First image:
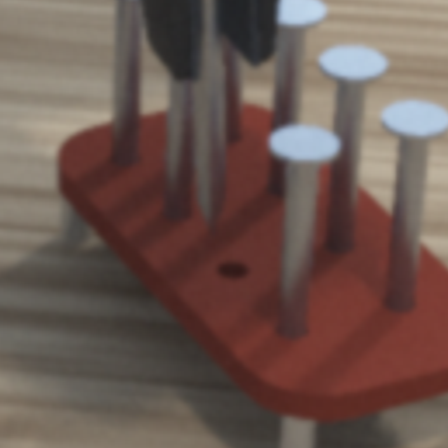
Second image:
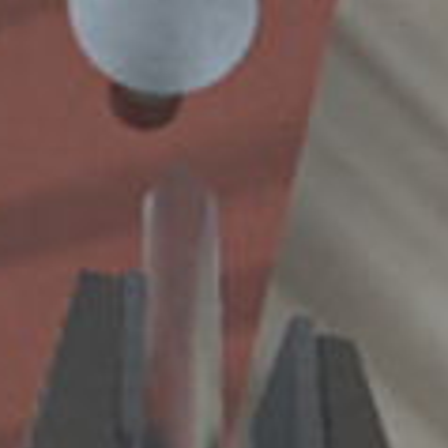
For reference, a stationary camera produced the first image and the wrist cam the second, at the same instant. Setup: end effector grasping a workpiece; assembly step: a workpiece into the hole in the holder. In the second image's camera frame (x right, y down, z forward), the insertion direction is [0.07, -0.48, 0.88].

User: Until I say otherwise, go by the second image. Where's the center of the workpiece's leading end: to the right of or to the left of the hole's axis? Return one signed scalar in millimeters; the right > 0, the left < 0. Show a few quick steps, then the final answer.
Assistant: Tip at (181, 163), hole at (145, 96)
Gap along the axis ≈ 6.3 mm
Pushed straight in, it lands at (187, 125)
Its miss has a component of 47.3 px to the right
Scale that way ≈ 15.02 px/mm
Offset = 47.3 / 15.02 = 3.1 mm
=> 3.1
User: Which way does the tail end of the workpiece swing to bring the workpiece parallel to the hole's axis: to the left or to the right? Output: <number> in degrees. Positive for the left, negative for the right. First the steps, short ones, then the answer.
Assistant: Tip at (181, 163)
30 mm back along its center line: (180, 392)
If it were straight, that would be at (143, 379)
The difference has a component of 38.7 px to the right
At about 17.96 px/mm, that's 38.7 / 17.96 = 2.2 mm
Its tail end leans asin(2.2 / 30) = 4° that way, so its tip points to the left
=> 4
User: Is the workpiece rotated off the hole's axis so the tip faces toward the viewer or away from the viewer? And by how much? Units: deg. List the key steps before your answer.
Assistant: Tip at (181, 163)
30 mm back along its center line: (180, 392)
If it were straight, that would be at (143, 379)
The difference has a component of 6.3 px away from the viewer
At about 15.81 px/mm, that's 6.3 / 15.81 = 0.4 mm
Its tail end leans asin(0.4 / 30) = 1° that way, so its tip points toward the viewer
=> toward, 1 degree
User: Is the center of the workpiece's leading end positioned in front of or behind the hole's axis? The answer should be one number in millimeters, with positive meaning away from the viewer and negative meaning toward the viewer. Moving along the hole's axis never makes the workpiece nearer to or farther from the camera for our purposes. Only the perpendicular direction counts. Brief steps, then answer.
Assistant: The second image: tip at (181, 163), hole at (145, 96)
The first image: tip at (212, 234), hole at (233, 270)
Let g be the gap along the axis, d the offset away from the second image's camera, and s the offset to the right in the second image
s ≈ 3.1 mm
In the second image it looks 3.7 mm out along the axis: 0.39 g + 0.92 d - 0.02 s = 3.7
In the first image it looks 5.2 mm out along the axis: 0.85 g + 0.45 d - 0.27 s = 5.2
Solving: g = 6.4 mm, d = 1.4 mm
=> 1.4
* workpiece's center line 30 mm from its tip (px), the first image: (207, 61)
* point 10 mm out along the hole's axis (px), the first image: (236, 213)
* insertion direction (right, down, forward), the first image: [-0.04, 0.81, 0.59]
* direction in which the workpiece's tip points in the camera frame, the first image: [0.03, 0.80, 0.61]
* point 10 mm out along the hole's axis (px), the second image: (132, 156)
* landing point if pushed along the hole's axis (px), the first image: (210, 270)
